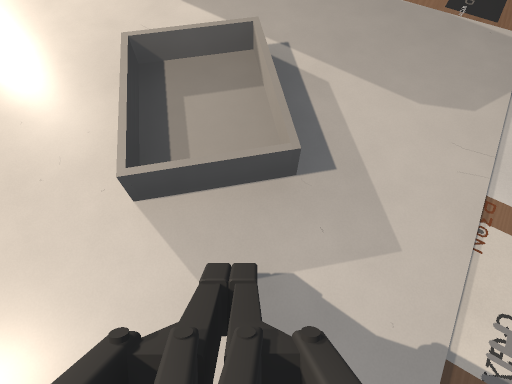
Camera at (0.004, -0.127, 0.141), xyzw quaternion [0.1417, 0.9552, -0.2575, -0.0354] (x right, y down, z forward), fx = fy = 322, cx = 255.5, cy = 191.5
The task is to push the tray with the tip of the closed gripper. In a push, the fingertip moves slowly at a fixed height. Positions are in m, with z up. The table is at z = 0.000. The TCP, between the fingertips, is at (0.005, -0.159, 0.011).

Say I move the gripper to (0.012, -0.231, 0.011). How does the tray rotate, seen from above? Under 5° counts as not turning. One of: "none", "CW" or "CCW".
CW
